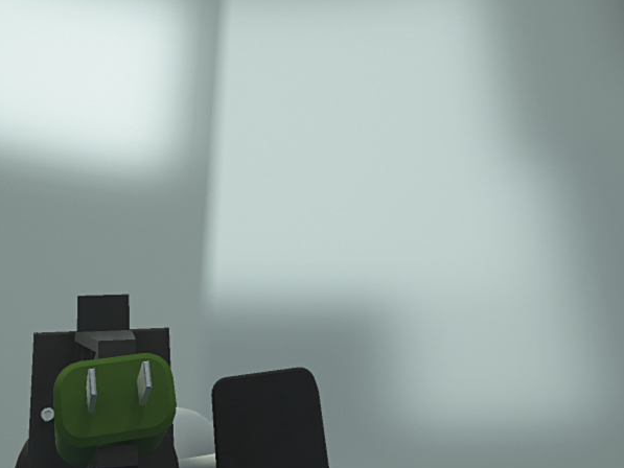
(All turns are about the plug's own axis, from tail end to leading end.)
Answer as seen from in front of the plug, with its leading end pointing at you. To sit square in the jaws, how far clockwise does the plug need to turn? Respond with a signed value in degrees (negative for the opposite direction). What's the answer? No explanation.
5
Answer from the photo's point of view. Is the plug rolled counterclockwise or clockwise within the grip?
counterclockwise
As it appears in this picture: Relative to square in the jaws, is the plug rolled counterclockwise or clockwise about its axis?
counterclockwise
